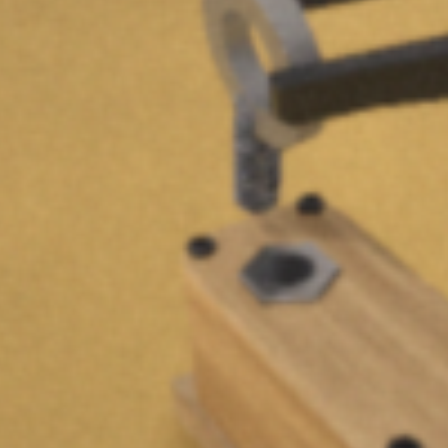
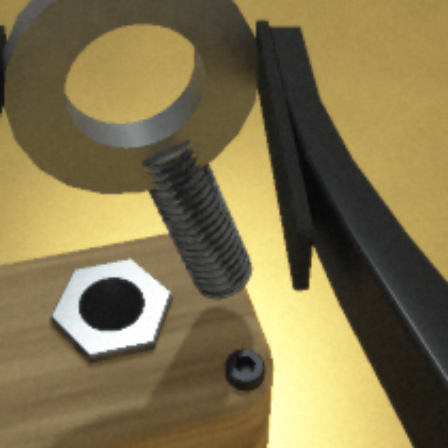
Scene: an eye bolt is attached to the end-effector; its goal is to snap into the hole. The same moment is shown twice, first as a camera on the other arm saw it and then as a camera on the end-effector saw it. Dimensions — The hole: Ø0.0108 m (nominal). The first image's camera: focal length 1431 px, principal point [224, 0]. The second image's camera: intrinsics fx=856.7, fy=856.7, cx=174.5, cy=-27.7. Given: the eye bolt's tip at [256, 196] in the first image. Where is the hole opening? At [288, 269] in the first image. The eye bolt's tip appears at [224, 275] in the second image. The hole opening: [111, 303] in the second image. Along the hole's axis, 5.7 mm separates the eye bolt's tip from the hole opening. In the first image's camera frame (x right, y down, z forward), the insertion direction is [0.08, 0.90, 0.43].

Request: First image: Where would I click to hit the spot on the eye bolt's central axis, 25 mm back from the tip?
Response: [259, 113]

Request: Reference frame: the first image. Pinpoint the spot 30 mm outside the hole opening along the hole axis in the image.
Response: [279, 134]

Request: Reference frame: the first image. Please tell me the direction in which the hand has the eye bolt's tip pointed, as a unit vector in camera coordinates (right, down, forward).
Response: [-0.01, 0.72, 0.69]

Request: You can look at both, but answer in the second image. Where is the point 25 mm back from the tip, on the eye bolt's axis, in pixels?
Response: [171, 161]

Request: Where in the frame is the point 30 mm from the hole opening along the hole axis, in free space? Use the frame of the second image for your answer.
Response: [102, 162]

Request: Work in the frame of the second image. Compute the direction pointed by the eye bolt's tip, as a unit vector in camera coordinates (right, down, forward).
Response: [0.33, 0.82, 0.46]

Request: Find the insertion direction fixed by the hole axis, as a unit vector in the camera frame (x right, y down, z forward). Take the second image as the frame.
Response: [0.01, 0.87, 0.49]

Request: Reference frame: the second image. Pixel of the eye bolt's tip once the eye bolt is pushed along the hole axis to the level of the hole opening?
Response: [223, 299]

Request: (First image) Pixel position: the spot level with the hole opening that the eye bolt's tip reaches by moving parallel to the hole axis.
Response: [258, 219]

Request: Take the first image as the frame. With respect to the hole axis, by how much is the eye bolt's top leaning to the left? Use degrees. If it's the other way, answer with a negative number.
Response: -5

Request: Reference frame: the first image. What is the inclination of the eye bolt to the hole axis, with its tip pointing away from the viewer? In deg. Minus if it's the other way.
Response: 18

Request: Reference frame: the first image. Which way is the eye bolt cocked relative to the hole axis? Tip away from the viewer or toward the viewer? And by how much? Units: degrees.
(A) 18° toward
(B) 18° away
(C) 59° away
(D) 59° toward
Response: B

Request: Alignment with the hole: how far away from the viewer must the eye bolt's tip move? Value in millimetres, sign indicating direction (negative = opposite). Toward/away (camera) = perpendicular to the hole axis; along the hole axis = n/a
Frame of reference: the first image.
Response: -17.4

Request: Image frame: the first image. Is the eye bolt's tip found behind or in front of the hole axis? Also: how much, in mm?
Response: 17.4 mm behind
